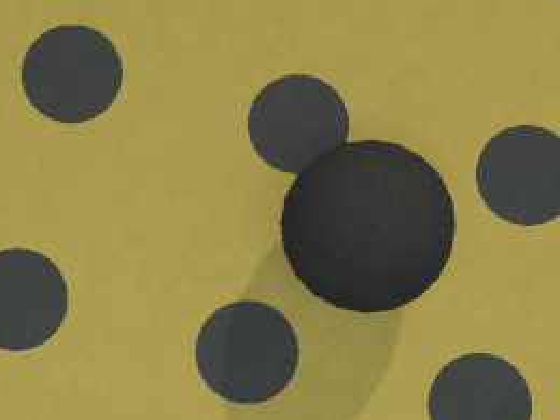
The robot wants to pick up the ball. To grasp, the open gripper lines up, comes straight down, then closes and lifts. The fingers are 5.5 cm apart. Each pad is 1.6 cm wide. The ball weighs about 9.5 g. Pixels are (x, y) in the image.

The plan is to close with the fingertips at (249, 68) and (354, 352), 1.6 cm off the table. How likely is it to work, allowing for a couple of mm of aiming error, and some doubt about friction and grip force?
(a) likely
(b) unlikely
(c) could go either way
a
